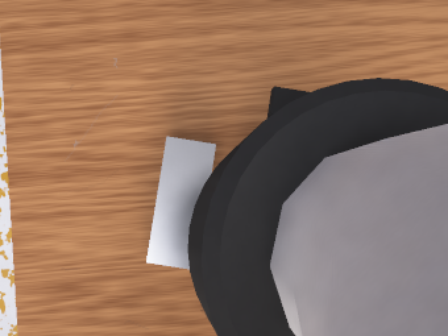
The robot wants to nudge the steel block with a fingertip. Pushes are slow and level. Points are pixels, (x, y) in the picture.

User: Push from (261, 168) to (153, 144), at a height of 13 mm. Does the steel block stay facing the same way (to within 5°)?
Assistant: No.
